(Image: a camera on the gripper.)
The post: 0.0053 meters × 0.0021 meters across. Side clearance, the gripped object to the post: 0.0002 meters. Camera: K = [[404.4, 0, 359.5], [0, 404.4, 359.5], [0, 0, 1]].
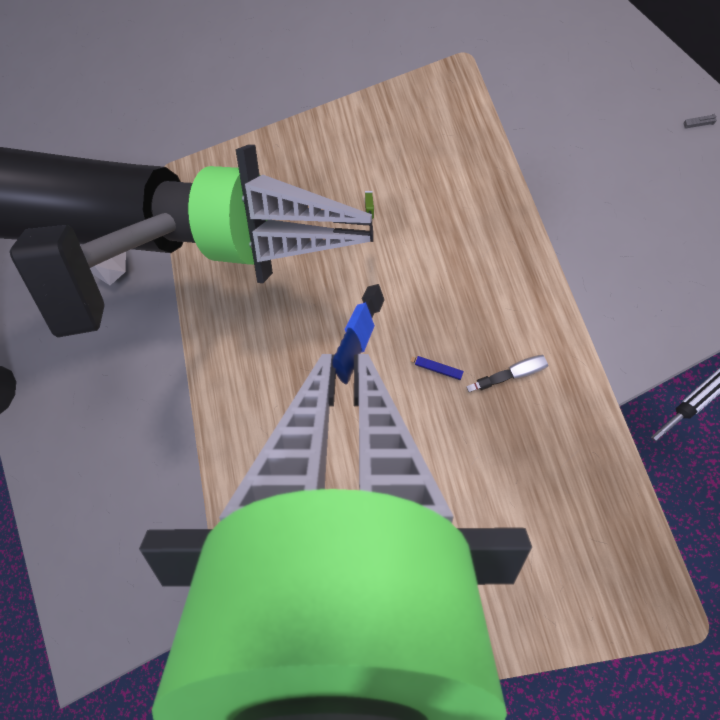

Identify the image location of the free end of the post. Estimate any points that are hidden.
(372, 238)
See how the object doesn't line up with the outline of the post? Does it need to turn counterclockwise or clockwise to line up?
clockwise
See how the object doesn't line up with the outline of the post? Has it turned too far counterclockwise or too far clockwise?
counterclockwise
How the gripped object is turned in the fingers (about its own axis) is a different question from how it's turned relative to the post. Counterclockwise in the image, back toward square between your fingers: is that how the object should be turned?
No
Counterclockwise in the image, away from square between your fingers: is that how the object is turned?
Yes
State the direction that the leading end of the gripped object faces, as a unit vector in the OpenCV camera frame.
[0.24, -0.58, 0.78]
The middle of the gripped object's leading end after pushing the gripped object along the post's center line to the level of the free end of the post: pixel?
(372, 249)
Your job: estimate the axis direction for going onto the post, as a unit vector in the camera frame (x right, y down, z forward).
[-0.01, -0.60, 0.80]
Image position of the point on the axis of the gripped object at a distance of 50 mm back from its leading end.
(354, 341)
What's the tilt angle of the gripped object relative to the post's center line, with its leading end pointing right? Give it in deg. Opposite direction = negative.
14
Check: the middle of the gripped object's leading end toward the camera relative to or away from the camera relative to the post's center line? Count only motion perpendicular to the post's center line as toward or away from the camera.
Away
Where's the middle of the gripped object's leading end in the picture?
(376, 293)
